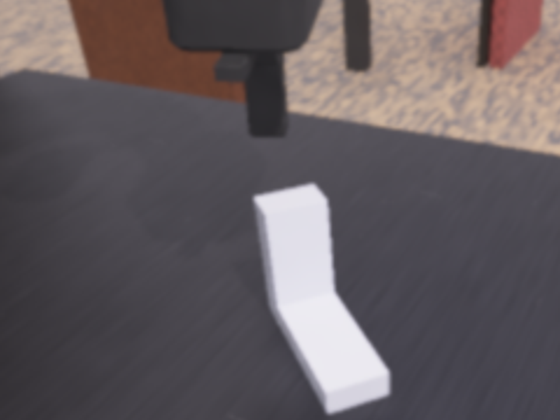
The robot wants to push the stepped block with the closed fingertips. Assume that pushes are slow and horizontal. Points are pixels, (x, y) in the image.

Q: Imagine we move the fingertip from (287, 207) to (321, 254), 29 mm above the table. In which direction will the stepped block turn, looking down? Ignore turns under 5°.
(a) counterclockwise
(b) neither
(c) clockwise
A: c
